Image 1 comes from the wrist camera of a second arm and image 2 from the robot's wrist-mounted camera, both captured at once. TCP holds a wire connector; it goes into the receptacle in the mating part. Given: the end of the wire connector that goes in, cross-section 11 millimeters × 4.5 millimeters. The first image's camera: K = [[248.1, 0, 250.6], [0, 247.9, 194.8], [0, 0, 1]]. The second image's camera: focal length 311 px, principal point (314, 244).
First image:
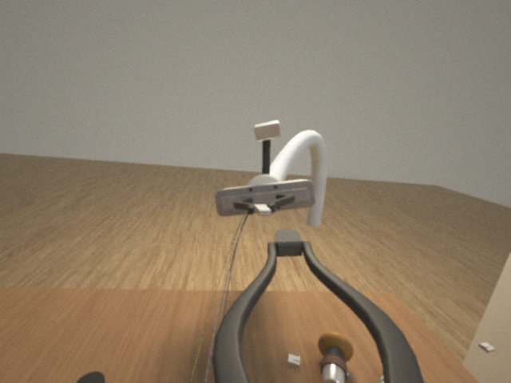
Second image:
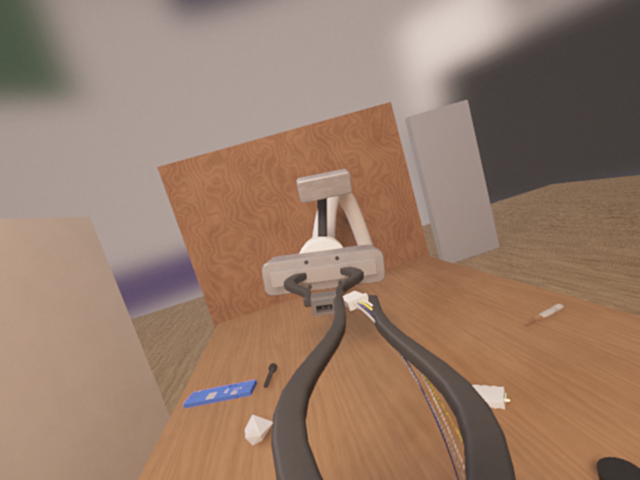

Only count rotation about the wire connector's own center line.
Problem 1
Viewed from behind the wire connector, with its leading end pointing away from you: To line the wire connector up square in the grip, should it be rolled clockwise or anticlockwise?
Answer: Clockwise
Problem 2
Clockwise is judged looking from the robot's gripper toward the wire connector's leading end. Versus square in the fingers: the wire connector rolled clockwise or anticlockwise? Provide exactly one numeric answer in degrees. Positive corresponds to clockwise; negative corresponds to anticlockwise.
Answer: -16
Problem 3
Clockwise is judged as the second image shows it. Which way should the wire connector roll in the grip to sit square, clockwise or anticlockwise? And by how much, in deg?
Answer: Clockwise, 16°
